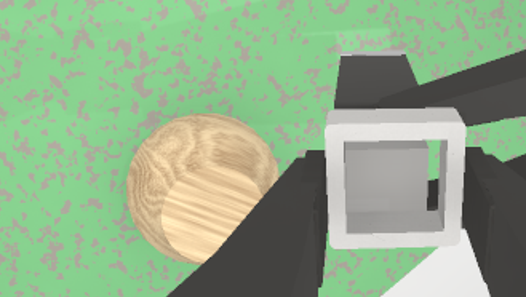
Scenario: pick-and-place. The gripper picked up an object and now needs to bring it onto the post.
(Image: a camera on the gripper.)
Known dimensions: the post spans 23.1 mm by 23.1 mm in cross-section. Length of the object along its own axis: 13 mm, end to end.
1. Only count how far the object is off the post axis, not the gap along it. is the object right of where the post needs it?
yes
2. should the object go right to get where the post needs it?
no
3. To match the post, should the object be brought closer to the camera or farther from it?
Farther
